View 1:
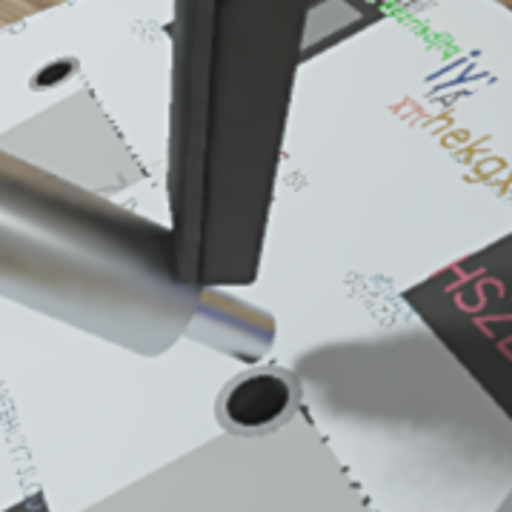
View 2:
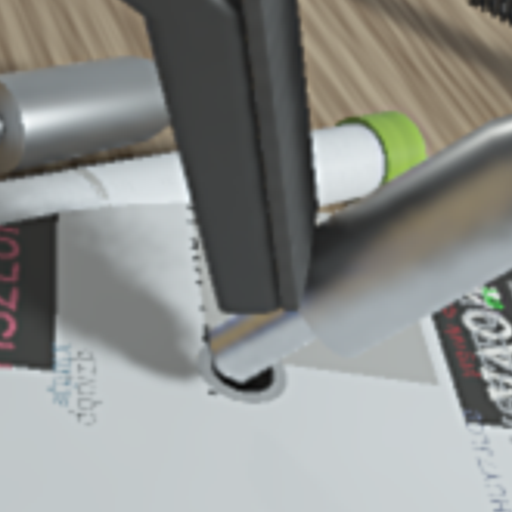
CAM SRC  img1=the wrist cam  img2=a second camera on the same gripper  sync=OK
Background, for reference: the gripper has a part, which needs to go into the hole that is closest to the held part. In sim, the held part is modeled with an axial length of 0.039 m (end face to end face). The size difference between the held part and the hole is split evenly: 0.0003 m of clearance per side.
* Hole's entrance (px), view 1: (257, 400)
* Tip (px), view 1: (264, 340)
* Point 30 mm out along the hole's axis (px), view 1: (134, 159)
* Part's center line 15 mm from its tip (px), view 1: (131, 281)
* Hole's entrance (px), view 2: (242, 370)
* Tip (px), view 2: (222, 357)
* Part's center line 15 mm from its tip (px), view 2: (360, 276)
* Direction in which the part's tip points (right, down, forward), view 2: [-0.83, 0.49, 0.24]
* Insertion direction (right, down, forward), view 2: [-0.39, 0.79, 0.47]
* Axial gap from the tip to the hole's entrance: 3.7 mm
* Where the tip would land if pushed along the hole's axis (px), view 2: (210, 386)
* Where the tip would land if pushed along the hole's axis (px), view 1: (276, 365)
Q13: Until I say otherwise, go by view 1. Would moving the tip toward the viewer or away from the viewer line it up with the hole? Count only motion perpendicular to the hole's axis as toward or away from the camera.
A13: Toward
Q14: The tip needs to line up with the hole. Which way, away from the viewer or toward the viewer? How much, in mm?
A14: 3.0 mm toward
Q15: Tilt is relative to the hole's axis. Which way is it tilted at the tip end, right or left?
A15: right
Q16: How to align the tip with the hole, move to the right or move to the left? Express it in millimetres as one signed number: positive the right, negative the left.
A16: -3.1
